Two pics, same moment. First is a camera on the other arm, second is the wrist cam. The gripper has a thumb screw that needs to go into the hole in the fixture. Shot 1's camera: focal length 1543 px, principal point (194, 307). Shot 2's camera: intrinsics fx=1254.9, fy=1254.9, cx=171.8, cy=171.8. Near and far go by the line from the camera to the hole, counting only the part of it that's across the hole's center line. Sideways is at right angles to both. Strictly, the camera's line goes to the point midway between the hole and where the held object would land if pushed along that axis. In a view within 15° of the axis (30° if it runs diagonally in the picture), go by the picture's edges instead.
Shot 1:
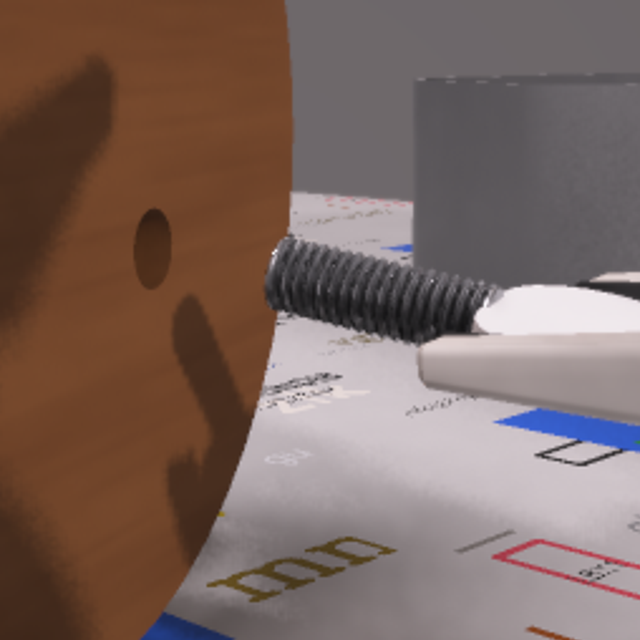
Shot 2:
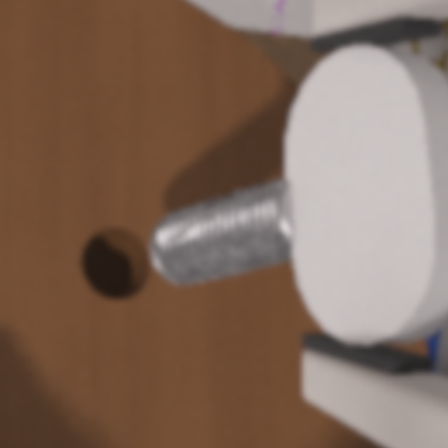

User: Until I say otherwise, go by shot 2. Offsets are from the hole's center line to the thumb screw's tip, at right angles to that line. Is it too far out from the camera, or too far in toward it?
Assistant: Too far out from the camera, 1.4 mm.
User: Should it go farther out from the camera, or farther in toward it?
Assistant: Farther in toward the camera, 1.4 mm.
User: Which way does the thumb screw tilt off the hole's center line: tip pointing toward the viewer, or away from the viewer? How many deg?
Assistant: 8.9 deg toward
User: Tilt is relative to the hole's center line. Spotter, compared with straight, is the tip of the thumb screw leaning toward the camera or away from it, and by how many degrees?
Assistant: Toward the camera, 8.9°
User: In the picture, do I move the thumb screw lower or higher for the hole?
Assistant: Move it higher in the picture.
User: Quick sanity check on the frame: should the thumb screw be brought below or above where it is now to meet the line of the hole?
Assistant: Above
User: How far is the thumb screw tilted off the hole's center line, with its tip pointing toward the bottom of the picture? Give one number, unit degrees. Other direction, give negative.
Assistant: -4.8
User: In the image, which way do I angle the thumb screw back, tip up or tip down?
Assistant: Tip down
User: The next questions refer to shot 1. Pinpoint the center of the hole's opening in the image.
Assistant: (153, 249)
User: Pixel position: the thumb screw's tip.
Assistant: (279, 272)
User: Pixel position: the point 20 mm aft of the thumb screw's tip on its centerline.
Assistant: (426, 309)
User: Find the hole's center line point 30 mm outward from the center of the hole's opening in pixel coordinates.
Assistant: (365, 259)
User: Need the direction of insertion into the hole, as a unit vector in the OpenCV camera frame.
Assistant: [-0.90, -0.06, 0.44]
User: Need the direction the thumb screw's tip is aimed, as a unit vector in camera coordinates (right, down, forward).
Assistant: [-0.88, -0.23, 0.41]
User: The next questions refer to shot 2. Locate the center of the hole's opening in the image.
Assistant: (116, 263)
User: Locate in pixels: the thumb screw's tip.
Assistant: (179, 249)
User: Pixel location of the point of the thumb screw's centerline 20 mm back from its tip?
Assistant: (269, 224)
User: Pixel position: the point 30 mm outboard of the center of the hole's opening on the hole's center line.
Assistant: (199, 224)
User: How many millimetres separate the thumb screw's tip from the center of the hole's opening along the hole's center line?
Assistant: 18.8 mm
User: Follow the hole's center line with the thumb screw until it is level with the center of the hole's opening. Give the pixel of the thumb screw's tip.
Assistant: (129, 271)
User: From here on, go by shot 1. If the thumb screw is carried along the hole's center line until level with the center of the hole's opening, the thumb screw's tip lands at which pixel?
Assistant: (149, 265)
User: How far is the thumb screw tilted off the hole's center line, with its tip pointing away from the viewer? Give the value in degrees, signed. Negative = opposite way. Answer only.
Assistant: -1.0
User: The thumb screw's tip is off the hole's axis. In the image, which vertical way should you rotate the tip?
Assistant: Down
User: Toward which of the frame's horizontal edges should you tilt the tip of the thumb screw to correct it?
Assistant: Toward the bottom edge
